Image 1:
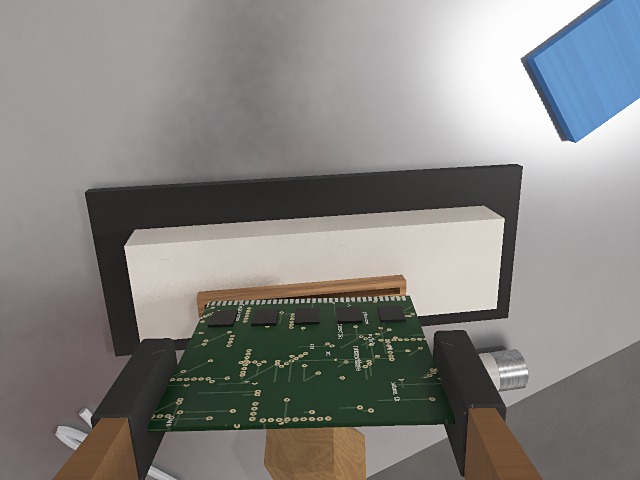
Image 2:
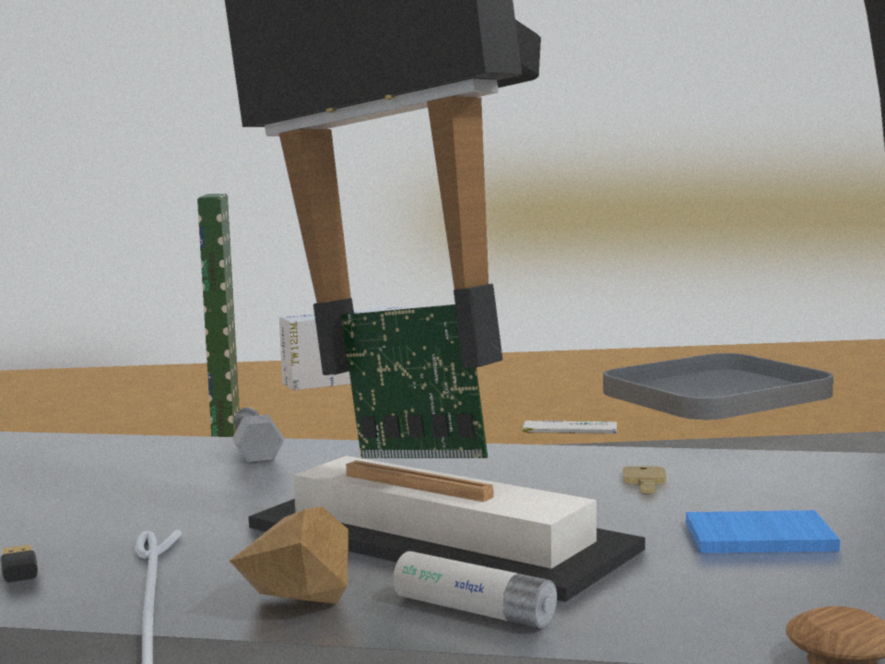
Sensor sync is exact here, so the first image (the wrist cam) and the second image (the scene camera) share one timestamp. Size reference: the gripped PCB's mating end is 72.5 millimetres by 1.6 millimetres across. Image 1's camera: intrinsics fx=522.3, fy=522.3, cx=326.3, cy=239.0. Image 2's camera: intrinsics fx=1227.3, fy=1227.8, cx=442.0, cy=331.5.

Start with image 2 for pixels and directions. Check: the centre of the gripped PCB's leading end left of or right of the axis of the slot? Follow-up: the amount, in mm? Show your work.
Leading end at (422, 458), slot at (417, 473)
Gap along the axis ≈ 7.0 mm
Pushed straight in, it lands at (422, 472)
Its miss has a component of 5.6 px right
Scale that way ≈ 2.17 px/mm
Offset = 5.6 / 2.17 = 2.6 mm
Answer: right, 2.6 mm

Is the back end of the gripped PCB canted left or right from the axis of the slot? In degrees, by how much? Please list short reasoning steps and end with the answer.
Leading end at (422, 458)
50 mm back along its center line: (407, 350)
If it were straight, that would be at (419, 351)
The difference has a component of 11.1 px left
At about 2.19 px/mm, that's 11.1 / 2.19 = 5.1 mm
Its back end leans asin(5.1 / 50) = 6° that way, so its leading end points right
Answer: left, 6°

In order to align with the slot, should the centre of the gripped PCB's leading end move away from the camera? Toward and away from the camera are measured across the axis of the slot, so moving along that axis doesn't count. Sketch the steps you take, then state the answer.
Image 2: leading end at (422, 458), slot at (417, 473)
Image 1: leading end at (309, 300), slot at (304, 299)
Let g be the gap along the axis, d the offset away from image 2's camera, and s the offset to the right in image 2
s ≈ 2.6 mm
In image 2 it looks 7.1 mm out along the axis: 0.96 g + 0.28 d = 7.1
In image 1 it looks 0.8 mm out along the axis: 0.44 g - 0.8 d - 0.41 s = 0.8
Solving: g = 7.0 mm, d = 1.5 mm
Answer: no

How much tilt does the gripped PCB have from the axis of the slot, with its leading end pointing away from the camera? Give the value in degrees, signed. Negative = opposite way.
-6

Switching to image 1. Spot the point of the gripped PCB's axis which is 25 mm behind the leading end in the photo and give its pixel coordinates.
(307, 334)

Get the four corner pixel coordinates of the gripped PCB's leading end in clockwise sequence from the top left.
(213, 300), (405, 295), (405, 299), (213, 304)

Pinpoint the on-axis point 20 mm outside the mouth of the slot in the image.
(310, 324)

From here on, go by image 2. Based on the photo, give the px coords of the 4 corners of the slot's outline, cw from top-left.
(353, 463), (357, 462), (484, 485), (481, 486)

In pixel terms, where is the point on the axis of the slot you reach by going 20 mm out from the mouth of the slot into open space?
(415, 431)

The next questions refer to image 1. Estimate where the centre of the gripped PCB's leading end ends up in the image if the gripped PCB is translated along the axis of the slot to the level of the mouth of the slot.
(307, 292)

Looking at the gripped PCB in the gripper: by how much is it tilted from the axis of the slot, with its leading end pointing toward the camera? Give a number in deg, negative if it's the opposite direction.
-2

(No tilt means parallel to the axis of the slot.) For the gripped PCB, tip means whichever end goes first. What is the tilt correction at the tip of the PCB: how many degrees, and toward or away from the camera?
2° toward the camera
